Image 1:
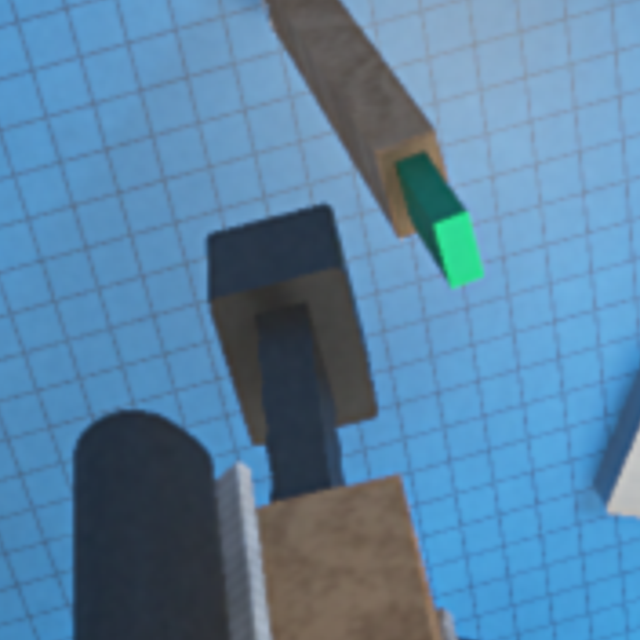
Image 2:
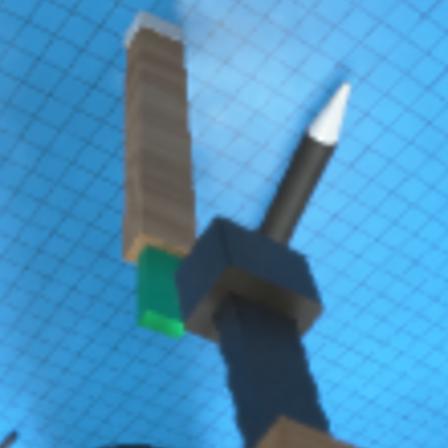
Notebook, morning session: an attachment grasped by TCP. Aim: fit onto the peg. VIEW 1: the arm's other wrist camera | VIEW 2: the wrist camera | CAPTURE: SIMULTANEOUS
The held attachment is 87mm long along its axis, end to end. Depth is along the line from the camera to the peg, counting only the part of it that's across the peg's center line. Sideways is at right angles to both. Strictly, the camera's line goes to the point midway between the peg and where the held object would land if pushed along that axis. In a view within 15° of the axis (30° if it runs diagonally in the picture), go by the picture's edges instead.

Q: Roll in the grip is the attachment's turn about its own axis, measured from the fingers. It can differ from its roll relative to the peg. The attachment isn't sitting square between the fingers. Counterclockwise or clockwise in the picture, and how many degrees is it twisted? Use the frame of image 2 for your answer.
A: Clockwise, 31°
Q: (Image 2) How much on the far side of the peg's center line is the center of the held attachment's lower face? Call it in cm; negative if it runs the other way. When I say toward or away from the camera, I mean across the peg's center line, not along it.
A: -1.70
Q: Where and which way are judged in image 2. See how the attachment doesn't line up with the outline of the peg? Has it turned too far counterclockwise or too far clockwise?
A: clockwise
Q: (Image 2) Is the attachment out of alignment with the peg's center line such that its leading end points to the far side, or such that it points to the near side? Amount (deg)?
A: 7° to the far side
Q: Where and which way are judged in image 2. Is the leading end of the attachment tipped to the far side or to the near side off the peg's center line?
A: Far side
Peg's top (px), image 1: (459, 251)
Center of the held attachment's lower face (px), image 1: (287, 291)
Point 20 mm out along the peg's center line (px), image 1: (505, 320)
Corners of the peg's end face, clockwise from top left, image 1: (434, 224), (468, 211), (484, 276), (451, 289)
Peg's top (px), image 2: (163, 325)
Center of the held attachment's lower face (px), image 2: (240, 265)
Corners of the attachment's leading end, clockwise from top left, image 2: (216, 211), (308, 255), (262, 314), (170, 275)
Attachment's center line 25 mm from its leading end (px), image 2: (261, 343)
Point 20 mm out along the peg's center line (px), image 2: (166, 397)
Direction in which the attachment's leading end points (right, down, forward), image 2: [-0.17, -0.71, 0.68]
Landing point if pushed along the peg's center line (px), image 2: (239, 258)
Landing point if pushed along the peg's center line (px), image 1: (284, 284)
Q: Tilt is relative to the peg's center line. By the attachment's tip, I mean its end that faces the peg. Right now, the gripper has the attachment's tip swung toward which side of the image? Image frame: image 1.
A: Right
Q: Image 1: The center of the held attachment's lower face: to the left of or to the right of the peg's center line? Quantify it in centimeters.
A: 2.18 cm left
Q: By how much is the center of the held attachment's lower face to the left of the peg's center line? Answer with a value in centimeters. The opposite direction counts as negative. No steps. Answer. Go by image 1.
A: 2.18
